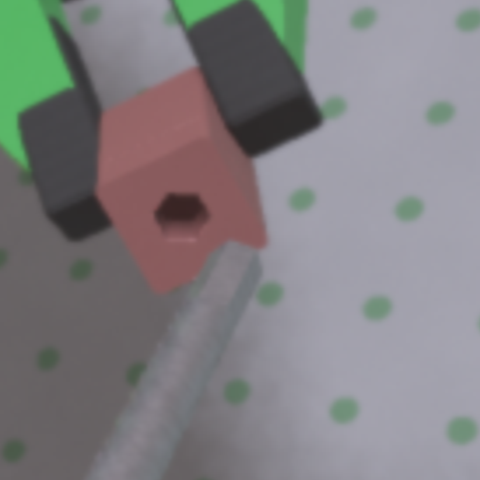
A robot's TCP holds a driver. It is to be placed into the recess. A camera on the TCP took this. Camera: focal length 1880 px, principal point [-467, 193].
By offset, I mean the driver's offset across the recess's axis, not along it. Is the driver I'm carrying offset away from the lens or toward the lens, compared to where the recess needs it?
It's offset toward the lens.
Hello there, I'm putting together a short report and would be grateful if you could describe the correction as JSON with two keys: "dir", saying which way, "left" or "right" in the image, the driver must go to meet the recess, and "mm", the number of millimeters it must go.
{"dir": "left", "mm": 4.0}
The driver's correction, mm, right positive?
-4.0 mm
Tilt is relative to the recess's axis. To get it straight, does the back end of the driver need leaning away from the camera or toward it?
Toward the camera
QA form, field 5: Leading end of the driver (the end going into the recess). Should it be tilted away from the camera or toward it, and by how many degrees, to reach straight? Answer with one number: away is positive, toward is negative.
5°
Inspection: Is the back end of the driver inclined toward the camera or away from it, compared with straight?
The back end is inclined 5° away from the camera.
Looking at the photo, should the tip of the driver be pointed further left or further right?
It should be pointed further left.
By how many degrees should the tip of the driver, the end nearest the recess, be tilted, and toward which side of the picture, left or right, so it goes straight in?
16° to the left
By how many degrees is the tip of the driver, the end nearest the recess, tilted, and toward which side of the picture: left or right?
16° to the right
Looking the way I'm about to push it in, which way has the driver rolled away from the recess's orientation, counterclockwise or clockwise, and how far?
Clockwise, 14°.
